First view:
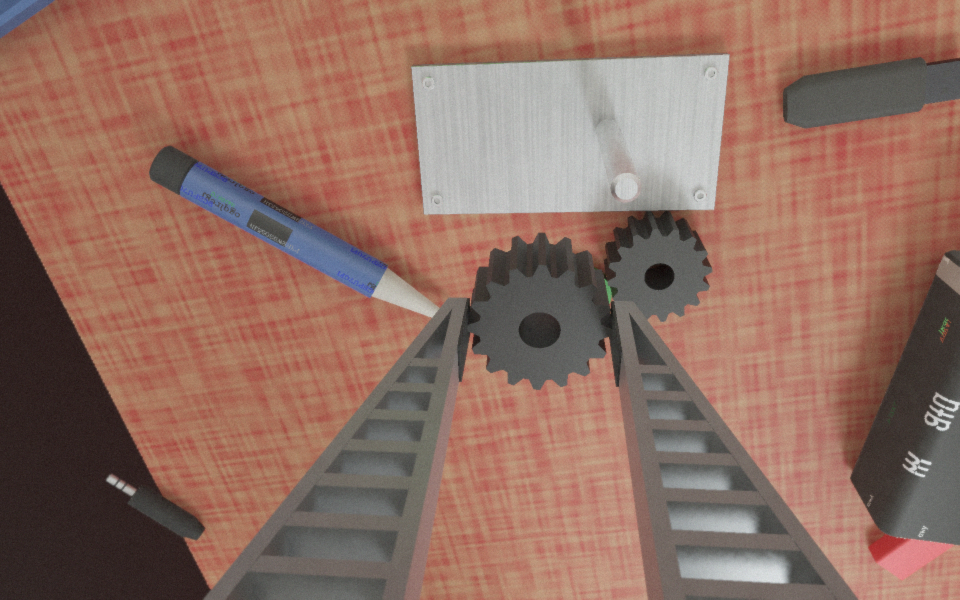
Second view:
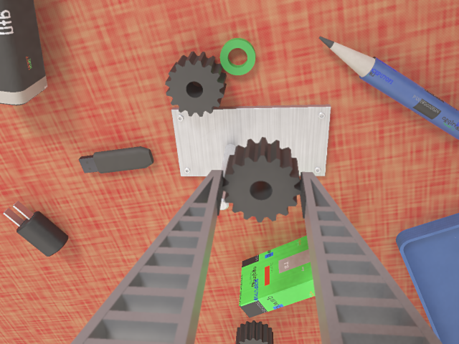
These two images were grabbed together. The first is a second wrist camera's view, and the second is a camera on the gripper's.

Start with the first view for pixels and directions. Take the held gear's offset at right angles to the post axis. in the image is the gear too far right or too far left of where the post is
too far left

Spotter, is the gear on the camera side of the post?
No

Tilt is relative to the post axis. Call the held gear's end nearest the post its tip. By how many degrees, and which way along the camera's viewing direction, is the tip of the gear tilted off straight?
3° toward the camera
